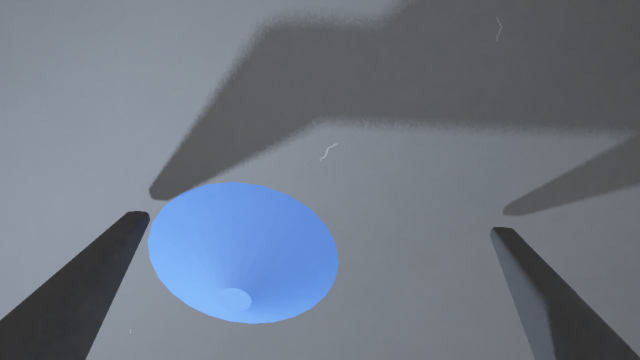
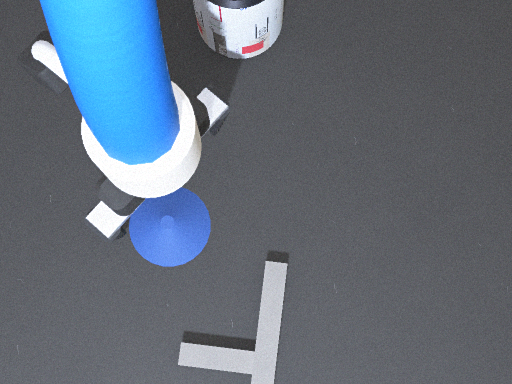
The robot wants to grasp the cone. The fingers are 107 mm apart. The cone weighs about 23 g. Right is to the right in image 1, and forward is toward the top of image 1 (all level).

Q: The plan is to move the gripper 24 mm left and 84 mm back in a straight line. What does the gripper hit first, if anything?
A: Nothing
